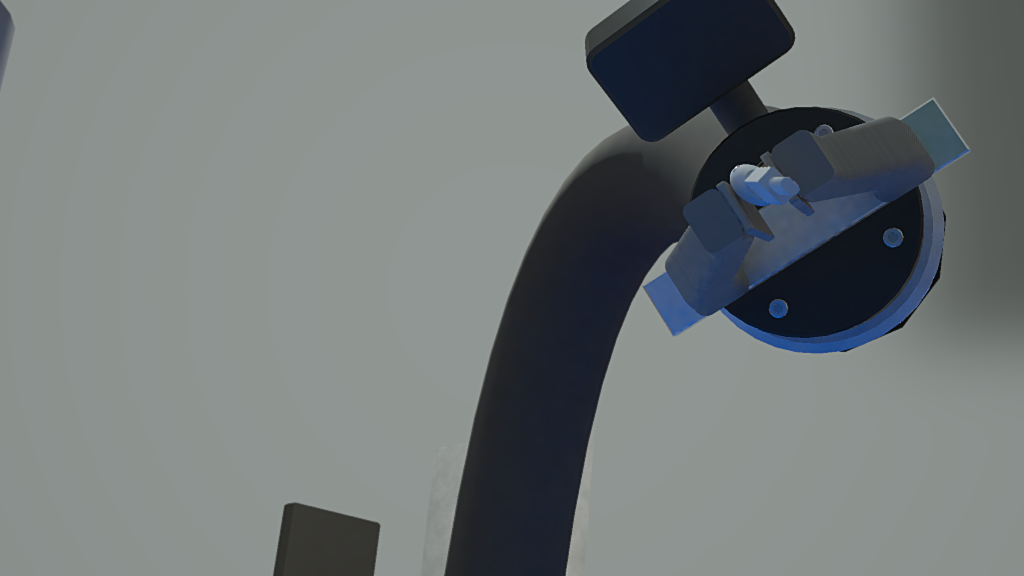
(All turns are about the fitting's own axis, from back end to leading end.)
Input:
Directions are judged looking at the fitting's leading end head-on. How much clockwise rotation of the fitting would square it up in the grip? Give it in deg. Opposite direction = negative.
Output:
13

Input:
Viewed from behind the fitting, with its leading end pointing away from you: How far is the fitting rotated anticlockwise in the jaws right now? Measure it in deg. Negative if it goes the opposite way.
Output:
-13

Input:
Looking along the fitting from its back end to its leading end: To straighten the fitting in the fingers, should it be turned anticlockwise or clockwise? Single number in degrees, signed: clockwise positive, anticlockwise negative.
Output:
-13
